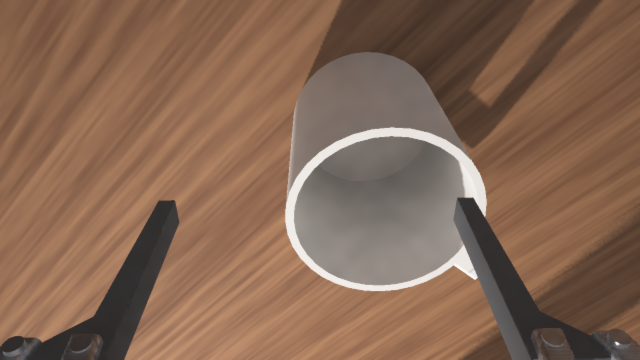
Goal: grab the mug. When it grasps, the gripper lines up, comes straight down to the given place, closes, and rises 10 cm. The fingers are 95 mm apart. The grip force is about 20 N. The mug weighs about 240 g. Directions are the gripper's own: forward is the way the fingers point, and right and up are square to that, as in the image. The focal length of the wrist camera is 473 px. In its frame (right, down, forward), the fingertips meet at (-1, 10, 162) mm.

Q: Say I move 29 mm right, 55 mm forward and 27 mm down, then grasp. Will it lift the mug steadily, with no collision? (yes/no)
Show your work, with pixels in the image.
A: Open fingertips: (276, 189) and (478, 187)
Their height above the table: 65 mm
Way in: clear.
The fingers overlap it by 29 mm from their tips.
Width at the pads: 82 mm
Once gripped, the pads press on it about 5° from head-on.
Weight: about 240 g
Center of mass: (380, 161), 2 mm horizontally from the middle of where it's gripped
The pads can hold that.
Answer: yes

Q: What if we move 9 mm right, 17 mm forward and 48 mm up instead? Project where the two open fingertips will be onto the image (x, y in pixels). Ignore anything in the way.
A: (194, 56) and (493, 54)

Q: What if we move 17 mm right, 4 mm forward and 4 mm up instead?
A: (227, 196) and (502, 193)
